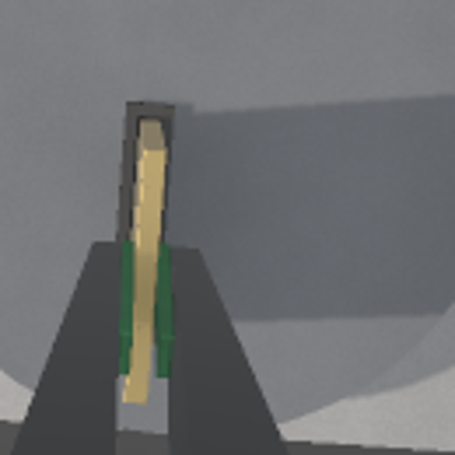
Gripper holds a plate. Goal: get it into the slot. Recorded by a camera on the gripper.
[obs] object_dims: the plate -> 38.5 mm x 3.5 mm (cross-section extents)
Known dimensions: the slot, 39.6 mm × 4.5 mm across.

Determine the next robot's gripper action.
It's lined up and straight, so push it straight in.
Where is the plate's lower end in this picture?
(141, 226)
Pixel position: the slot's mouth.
(141, 224)
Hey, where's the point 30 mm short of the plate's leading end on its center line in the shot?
(144, 268)
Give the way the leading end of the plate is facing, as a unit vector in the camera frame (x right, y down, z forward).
[-0.02, -0.02, 1.00]
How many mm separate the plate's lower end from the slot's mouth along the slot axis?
Hard to tell from nearly end-on: about 0 to 20 mm. A look from the side would help.
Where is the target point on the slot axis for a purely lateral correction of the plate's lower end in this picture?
(141, 226)
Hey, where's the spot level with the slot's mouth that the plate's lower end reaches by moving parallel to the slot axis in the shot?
(141, 224)
